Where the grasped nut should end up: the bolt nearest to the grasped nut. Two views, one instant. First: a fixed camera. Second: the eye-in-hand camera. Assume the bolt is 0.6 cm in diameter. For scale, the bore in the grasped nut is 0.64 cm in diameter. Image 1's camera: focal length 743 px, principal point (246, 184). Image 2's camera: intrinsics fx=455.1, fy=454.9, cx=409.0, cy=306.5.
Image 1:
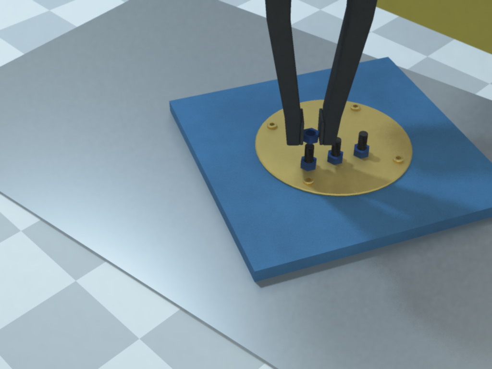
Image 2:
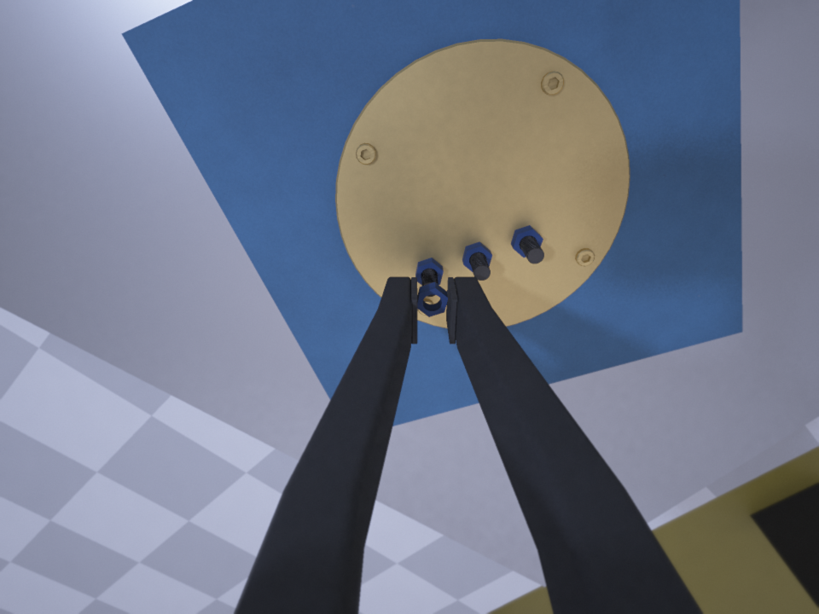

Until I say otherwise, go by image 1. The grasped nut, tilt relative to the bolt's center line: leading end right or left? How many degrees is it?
0 degrees

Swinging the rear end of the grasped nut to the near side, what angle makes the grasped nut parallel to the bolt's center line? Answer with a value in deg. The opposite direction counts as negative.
0
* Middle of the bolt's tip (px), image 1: (309, 145)
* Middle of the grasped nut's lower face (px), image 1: (310, 139)
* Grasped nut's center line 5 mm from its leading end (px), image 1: (310, 133)
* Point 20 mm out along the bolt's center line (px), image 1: (311, 119)
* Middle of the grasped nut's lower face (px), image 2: (431, 296)
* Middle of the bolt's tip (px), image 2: (430, 289)
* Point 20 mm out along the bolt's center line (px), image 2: (433, 318)
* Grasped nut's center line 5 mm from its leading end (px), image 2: (432, 302)
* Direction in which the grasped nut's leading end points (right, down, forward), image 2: [0.00, -0.48, 0.88]
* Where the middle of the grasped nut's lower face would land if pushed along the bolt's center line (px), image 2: (431, 289)
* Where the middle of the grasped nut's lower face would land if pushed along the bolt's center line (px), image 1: (309, 145)
